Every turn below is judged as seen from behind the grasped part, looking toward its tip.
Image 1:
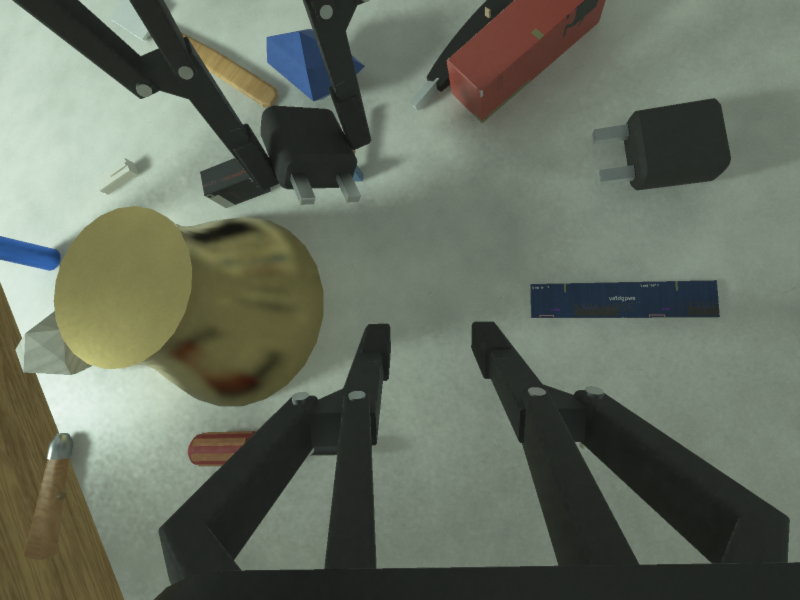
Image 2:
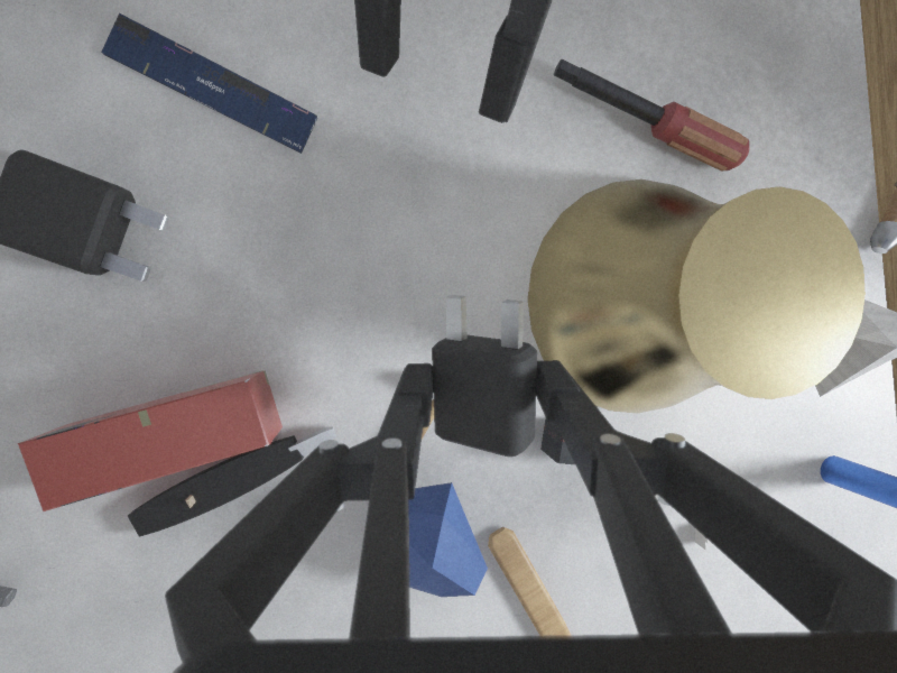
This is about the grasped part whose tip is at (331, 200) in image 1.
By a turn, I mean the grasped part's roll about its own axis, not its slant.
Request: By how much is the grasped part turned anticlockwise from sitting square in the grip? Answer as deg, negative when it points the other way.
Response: 30.2
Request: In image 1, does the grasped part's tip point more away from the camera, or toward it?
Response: Toward
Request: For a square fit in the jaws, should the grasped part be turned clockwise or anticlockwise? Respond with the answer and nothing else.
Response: Clockwise
